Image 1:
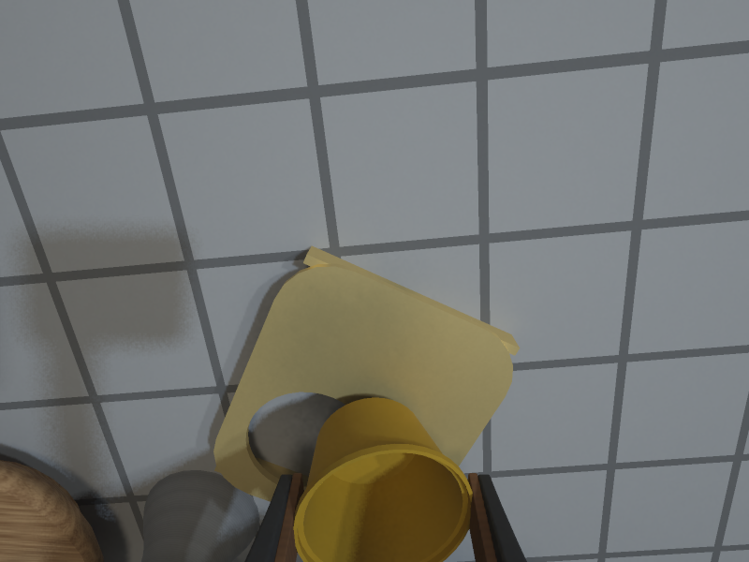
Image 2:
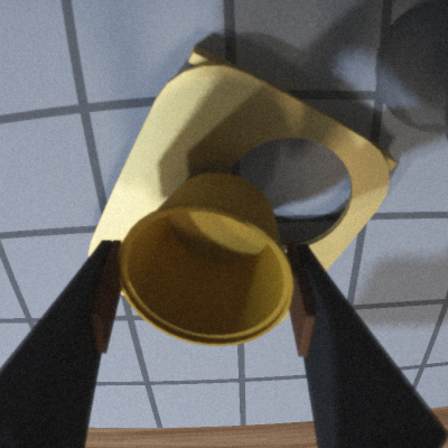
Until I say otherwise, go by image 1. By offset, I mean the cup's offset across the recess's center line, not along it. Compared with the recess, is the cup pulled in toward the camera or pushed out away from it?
Pulled in
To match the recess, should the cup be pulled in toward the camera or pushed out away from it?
Pushed out
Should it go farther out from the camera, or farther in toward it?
Farther out from the camera, 9.1 mm.
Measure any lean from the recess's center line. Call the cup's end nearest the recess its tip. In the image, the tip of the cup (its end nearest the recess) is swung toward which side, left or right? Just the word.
left
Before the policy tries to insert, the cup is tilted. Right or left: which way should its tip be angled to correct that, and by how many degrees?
Right, 10 degrees
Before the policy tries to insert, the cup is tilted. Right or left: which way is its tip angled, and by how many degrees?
Left, 10 degrees
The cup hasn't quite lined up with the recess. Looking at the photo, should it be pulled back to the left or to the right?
It should be pulled back to the left.
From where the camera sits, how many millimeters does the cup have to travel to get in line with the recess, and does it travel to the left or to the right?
20.3 mm, to the left
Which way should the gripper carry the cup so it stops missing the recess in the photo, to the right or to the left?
It should carry it to the left.
